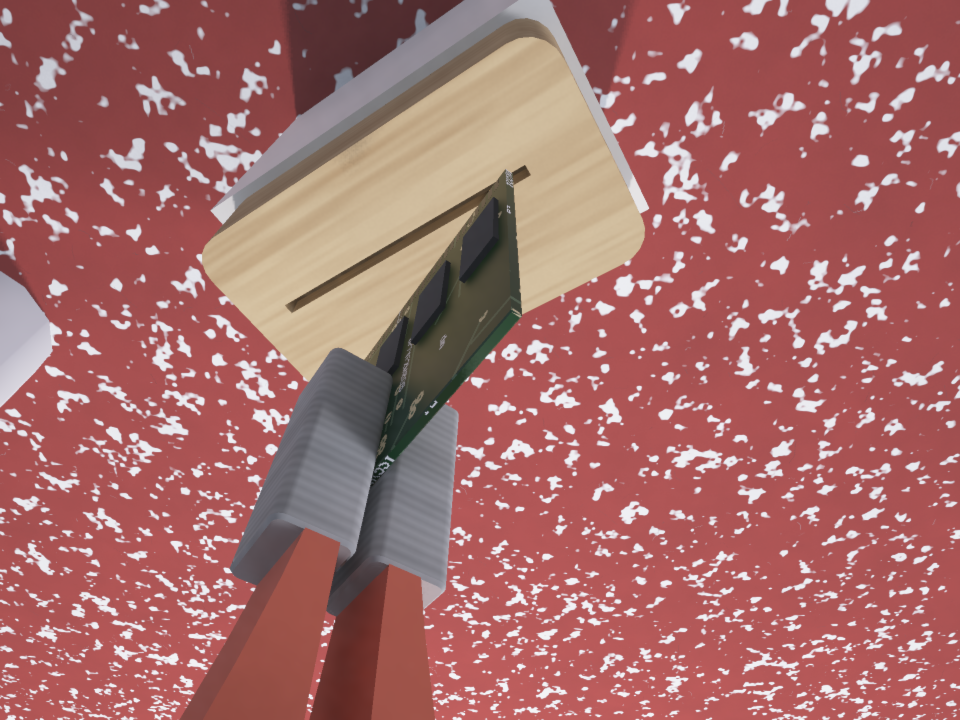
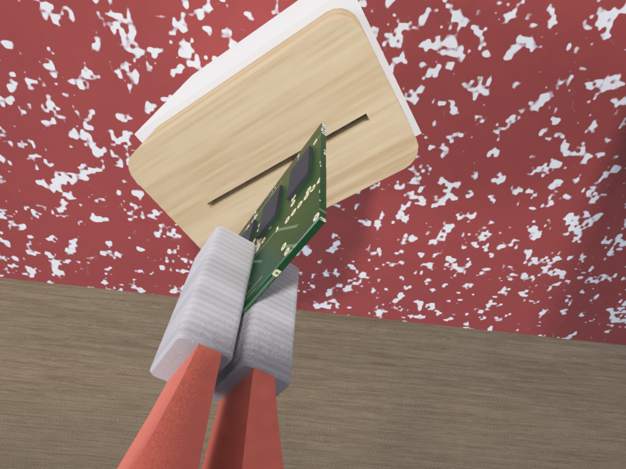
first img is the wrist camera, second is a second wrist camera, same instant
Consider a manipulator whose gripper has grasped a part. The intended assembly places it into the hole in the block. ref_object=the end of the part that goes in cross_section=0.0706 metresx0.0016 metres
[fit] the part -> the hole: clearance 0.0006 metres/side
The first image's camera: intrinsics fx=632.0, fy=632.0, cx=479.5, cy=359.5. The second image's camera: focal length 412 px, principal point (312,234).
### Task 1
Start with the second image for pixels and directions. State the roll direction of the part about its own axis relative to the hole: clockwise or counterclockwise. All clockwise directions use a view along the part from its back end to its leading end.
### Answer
Counterclockwise

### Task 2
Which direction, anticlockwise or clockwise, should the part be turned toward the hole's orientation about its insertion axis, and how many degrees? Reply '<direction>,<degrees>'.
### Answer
clockwise,23

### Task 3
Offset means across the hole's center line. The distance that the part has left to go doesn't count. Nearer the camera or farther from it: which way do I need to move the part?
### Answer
Nearer the camera.

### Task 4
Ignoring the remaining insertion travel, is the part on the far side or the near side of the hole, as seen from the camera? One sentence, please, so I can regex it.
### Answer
It is on the far side.

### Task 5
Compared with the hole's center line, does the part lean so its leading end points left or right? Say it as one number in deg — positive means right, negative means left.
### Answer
0
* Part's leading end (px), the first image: (404,311)
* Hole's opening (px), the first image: (399,244)
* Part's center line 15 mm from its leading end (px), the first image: (395,354)
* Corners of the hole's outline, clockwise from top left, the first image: (285,304), (523,165), (529,175), (292,312)
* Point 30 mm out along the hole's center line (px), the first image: (381,308)
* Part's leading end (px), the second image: (257,212)
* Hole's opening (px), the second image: (282,164)
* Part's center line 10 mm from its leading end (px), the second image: (253,230)
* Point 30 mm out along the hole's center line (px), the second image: (274,206)
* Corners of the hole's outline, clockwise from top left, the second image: (207,203), (365,113), (368,120), (211,208)
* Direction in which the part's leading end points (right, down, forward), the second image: [0.02, -0.58, 0.81]
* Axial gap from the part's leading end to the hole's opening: 3.23 cm
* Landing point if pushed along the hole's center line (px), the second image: (269,166)
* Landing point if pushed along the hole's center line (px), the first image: (420,242)

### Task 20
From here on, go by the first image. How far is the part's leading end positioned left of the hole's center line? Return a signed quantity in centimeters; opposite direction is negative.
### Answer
-0.47

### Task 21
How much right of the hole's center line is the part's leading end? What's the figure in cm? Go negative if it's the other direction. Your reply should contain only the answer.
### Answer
0.47
